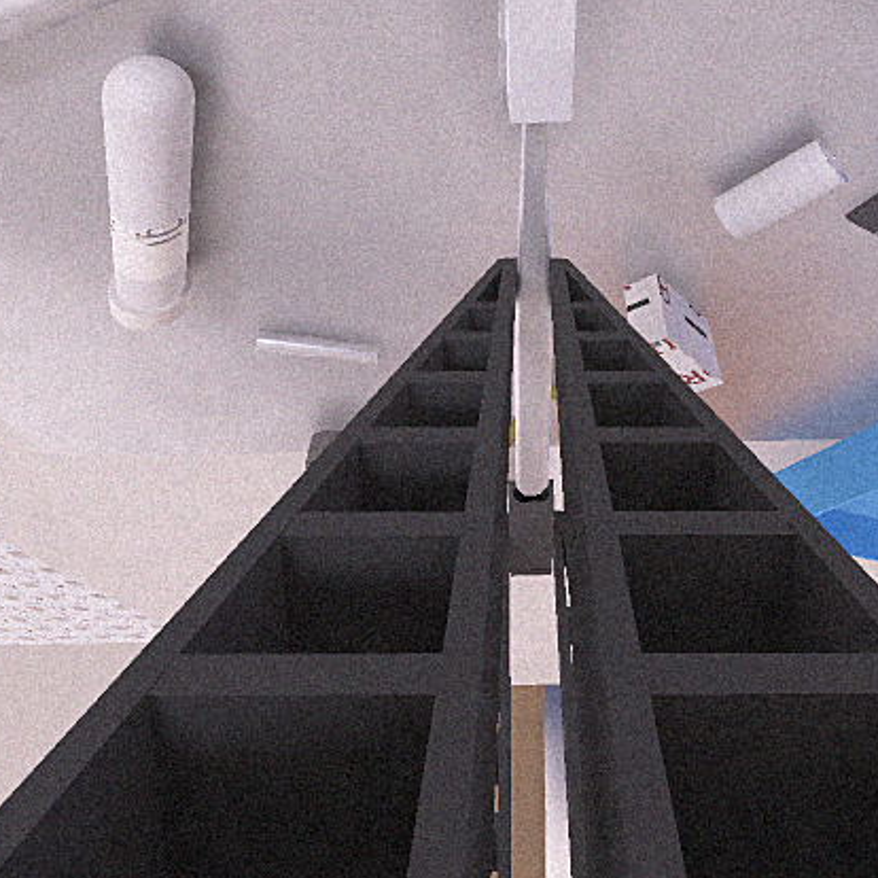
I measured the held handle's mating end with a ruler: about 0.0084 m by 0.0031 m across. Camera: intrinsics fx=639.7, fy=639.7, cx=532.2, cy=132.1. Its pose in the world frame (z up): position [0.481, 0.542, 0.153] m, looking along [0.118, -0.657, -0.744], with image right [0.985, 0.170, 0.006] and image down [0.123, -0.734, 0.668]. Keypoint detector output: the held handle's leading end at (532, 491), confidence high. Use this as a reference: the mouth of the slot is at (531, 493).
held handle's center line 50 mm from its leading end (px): (532, 370)
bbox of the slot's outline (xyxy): [513, 484, 549, 502]
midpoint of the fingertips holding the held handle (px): (533, 276)
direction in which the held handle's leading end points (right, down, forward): [0.00, 0.84, 0.54]
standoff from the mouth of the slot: 10 mm
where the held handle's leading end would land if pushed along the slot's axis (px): (531, 511)
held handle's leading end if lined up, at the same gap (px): (531, 473)
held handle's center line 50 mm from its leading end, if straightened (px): (532, 370)
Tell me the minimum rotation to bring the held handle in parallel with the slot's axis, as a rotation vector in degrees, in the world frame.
[0, 0, 0]
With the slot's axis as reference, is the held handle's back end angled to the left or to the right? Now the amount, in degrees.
0°
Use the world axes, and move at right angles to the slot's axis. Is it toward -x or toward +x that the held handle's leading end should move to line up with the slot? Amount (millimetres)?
0 mm
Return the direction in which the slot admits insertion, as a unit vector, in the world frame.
[0.16, -0.97, 0.16]
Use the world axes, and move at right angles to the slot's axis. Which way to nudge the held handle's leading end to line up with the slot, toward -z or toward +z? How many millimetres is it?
-z, 5 mm
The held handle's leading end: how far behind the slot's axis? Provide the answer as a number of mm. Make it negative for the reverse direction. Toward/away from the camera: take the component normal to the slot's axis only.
-5
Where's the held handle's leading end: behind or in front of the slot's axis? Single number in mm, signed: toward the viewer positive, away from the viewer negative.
5
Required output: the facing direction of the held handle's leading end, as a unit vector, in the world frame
[0.16, -0.97, 0.16]
